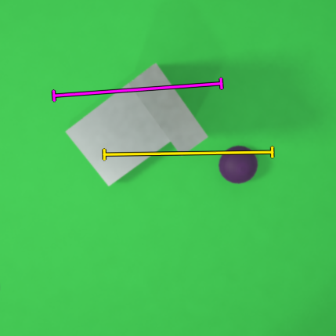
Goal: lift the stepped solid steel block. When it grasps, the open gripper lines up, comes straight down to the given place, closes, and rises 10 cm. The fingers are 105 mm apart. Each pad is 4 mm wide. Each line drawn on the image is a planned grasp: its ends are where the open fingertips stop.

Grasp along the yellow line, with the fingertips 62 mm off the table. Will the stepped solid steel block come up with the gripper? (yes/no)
no
